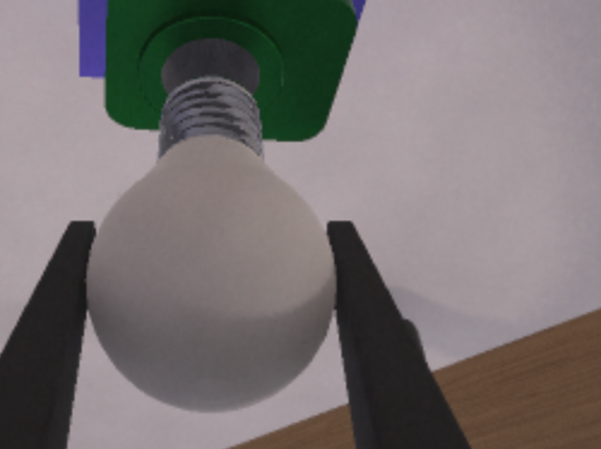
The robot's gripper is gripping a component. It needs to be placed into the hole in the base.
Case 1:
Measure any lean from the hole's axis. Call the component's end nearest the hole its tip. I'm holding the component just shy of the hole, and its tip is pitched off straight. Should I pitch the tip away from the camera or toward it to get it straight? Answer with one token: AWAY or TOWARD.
TOWARD

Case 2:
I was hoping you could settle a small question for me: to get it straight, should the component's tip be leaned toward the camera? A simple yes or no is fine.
Yes

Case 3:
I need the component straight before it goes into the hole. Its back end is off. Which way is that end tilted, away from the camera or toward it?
Toward the camera.
